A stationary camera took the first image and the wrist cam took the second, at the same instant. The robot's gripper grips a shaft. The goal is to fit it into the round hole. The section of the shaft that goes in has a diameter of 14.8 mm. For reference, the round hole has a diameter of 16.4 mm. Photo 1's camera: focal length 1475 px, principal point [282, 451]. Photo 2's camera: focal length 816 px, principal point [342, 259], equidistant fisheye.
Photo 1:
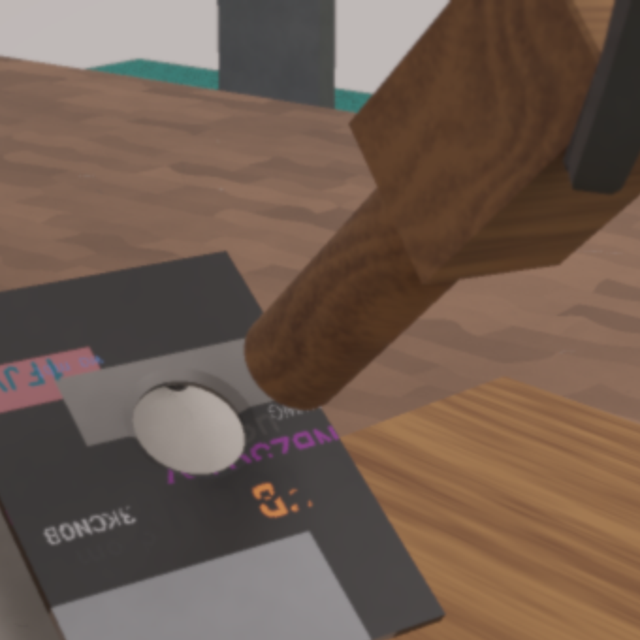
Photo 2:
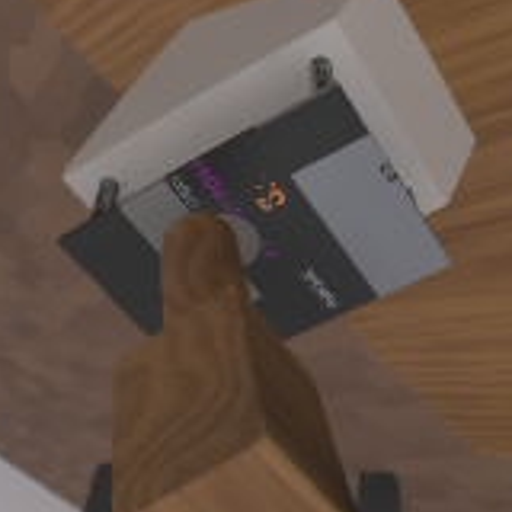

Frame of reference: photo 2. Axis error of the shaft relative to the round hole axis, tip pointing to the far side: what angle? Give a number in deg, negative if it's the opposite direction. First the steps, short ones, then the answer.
If it were straight, the shaft would be seen about 38° from end-on
It's seen about 26° from end-on
Its back end leans 38 - 26 = 12° to the near side, so its tip points to the far side
=> 12
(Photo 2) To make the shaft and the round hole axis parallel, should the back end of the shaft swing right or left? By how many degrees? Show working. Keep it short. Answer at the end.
Tip at [198, 244]
50 mm back along its center line: [221, 402]
If it were straight, that would be at [181, 453]
The difference has a component of 36.9 px right
At about 6.98 px/mm, that's 36.9 / 6.98 = 5.3 mm
Its back end leans asin(5.3 / 50) = 6° that way, so its tip points left
=> 6° left
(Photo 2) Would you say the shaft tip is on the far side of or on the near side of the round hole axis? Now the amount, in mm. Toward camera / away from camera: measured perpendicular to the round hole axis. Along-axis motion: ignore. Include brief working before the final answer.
Photo 2: tip at [198, 244], round hole at [222, 248]
Photo 1: tip at [286, 367], round hole at [191, 422]
Let g be the gap along the axis, d the offset away from photo 2's camera, and s the offset to the right in photo 2
s ≈ -4.7 mm
In photo 2 it looks -0.5 mm out along the axis: 0.62 g + 0.79 d + 0.02 s = -0.5
In photo 1 it looks 9.4 mm across the axis (right is positive): -1.0 d + 0.08 s = 9.4
Solving: g = 11.8 mm, d = -9.8 mm
=> 9.8 mm to the near side
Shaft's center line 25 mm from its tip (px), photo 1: [378, 274]
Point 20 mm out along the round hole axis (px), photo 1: [227, 330]
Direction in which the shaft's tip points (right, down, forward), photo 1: [-0.46, 0.42, 0.78]
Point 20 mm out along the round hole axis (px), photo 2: [218, 312]
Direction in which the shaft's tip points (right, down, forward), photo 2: [-0.21, -0.45, 0.87]
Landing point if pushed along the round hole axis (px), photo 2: [202, 208]
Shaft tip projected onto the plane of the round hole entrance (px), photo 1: [263, 419]
